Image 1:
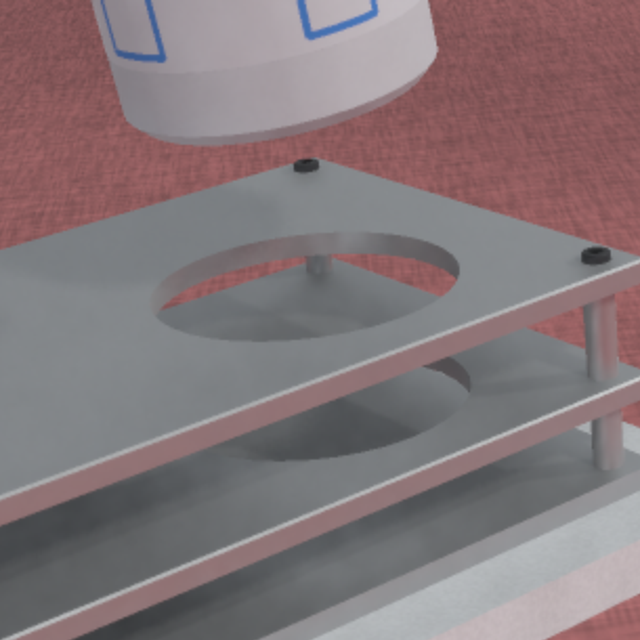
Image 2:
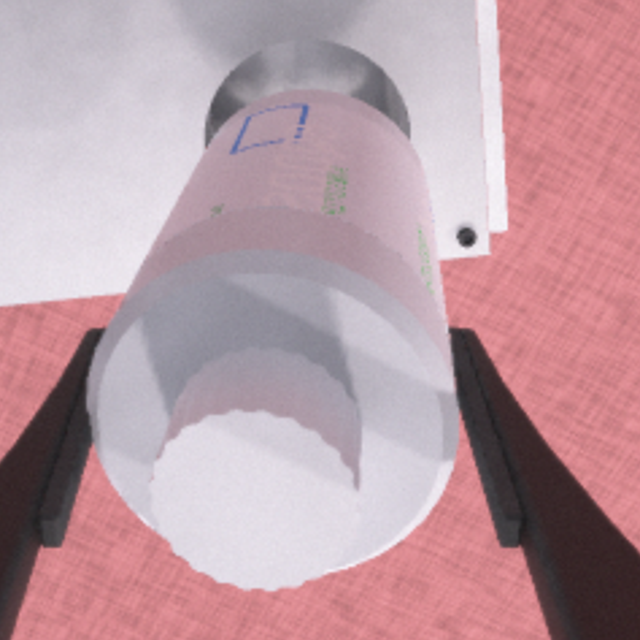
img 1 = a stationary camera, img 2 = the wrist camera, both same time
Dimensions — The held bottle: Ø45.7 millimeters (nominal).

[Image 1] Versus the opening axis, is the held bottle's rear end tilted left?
yes
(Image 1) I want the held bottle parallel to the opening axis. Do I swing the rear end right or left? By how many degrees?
6° right
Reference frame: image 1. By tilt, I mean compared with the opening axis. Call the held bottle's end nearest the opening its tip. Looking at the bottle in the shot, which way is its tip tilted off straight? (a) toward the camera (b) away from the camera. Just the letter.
b
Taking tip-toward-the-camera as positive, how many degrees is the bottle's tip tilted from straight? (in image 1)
-2 degrees
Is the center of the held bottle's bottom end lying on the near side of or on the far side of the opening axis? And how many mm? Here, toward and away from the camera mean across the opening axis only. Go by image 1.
2 mm to the near side
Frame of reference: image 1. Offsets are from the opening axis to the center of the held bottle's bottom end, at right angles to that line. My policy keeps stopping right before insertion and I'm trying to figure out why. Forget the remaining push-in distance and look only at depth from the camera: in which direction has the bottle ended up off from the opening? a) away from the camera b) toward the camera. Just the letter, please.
b
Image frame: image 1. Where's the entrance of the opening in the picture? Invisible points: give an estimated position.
(305, 283)
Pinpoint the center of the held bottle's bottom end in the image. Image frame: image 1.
(283, 91)
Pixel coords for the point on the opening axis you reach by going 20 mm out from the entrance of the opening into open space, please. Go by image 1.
(287, 153)
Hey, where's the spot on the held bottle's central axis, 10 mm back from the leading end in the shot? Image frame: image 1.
(267, 22)
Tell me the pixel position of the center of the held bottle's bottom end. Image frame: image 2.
(311, 199)
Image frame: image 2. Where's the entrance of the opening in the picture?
(307, 141)
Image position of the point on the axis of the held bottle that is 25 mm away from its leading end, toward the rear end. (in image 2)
(300, 256)
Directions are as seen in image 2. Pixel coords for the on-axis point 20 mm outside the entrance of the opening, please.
(310, 173)
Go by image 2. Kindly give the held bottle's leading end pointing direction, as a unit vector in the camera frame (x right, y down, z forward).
[0.11, -0.26, 0.96]
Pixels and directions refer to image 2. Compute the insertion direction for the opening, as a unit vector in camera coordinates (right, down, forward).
[0.00, -0.27, 0.96]
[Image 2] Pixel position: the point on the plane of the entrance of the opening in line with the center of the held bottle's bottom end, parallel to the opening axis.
(307, 148)
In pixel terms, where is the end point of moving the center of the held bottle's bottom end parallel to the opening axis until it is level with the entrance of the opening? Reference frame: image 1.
(310, 286)
